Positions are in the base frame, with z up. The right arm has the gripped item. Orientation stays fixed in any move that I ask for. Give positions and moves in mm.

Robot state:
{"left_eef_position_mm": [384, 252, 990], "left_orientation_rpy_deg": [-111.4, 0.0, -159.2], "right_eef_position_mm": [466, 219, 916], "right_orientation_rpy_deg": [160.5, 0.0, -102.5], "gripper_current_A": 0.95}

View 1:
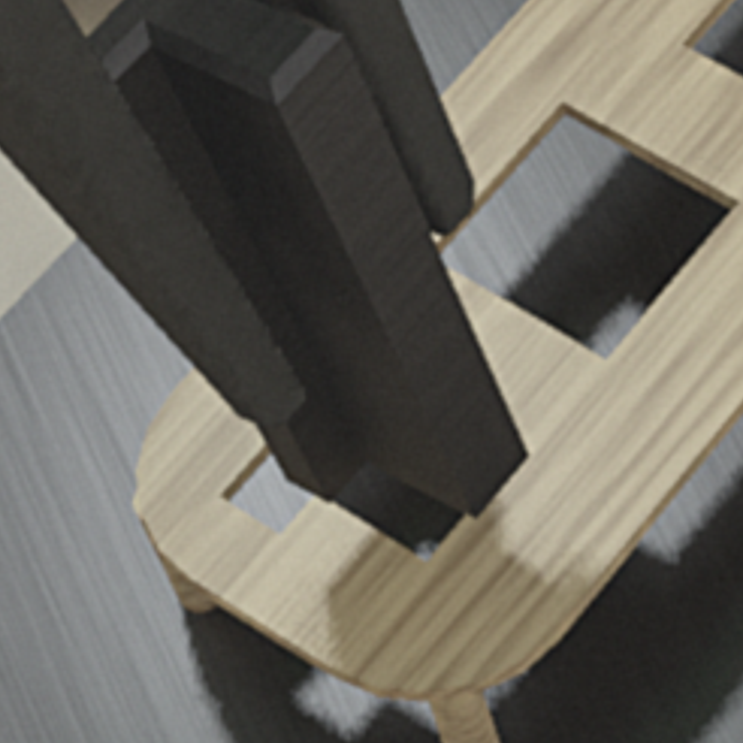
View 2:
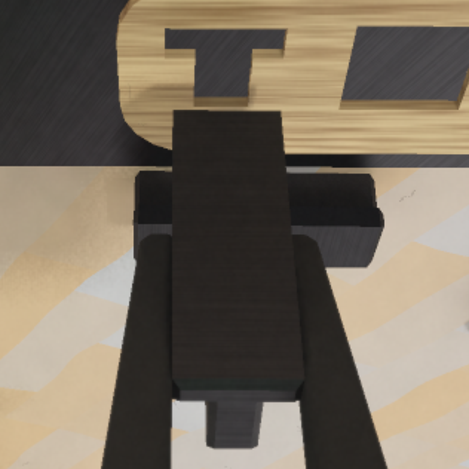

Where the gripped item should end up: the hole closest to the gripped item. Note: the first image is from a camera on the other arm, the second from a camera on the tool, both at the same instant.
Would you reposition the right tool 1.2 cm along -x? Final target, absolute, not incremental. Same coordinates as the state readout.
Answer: [454, 219, 916]
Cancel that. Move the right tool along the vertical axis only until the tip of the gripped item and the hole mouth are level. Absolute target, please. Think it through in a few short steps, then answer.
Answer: Now at [466, 219, 916]
Move by [0, 0, -10]
x: 466 + 0 = 466
y: 219 + 0 = 219
z: 916 - 10 = 906
=> [466, 219, 906]
